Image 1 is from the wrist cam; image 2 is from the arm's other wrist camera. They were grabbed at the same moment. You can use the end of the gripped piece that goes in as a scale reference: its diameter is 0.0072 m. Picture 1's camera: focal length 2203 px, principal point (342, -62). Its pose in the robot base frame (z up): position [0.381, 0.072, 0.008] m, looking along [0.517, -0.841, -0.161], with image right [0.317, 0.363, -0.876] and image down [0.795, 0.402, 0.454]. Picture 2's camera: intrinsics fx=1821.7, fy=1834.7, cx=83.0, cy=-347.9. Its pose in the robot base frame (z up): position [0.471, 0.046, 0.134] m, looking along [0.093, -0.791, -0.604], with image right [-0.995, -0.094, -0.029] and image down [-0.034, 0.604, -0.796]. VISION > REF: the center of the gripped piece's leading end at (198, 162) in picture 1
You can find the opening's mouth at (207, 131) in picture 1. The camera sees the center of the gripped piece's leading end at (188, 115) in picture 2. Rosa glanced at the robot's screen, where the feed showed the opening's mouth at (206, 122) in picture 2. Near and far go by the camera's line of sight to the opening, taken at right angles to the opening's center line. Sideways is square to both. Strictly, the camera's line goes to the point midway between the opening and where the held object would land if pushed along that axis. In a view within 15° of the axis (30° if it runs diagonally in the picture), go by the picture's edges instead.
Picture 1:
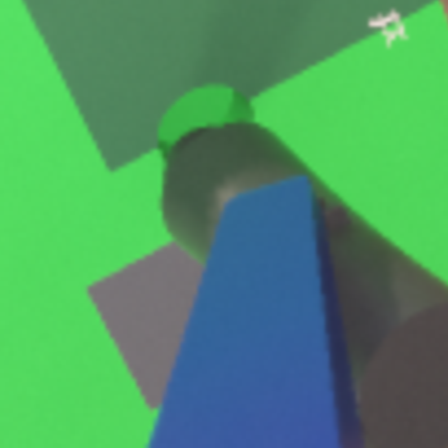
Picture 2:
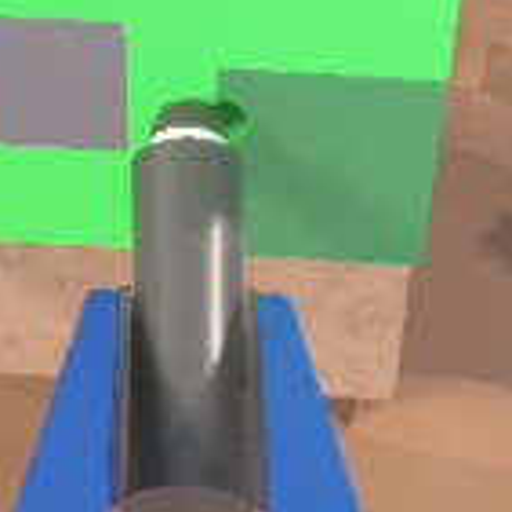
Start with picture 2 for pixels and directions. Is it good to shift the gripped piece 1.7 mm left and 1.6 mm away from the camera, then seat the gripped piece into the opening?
Not yet. That move goes the wrong way. Swing the gripped piece's tail end 3° left and 8° towards the camera, pivoting on its tip. Move the gripped piece 1.7 mm right and 1.6 mm away from the camera. Then push it straight in.
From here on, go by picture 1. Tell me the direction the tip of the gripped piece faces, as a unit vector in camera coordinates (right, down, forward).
[-0.47, -0.30, 0.83]
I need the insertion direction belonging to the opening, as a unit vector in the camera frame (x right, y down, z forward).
[-0.36, -0.40, 0.84]
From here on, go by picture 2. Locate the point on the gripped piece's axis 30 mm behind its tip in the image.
(187, 447)
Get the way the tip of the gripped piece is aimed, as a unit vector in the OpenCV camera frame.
[0.04, -0.71, 0.70]
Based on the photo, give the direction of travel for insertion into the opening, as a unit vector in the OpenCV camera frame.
[0.09, -0.60, 0.79]
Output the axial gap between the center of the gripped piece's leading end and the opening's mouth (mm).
0.6 mm
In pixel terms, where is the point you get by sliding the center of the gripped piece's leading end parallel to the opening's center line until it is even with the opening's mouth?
(188, 110)
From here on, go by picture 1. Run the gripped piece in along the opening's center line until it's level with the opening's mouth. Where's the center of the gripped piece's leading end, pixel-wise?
(195, 158)
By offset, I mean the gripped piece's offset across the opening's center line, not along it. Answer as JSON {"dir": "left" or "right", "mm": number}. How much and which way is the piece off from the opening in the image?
{"dir": "left", "mm": 1.8}
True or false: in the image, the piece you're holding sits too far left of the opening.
True
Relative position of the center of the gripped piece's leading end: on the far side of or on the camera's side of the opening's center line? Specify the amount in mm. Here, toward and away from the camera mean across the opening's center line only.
far side, 1.5 mm
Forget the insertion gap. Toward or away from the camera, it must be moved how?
Toward the camera
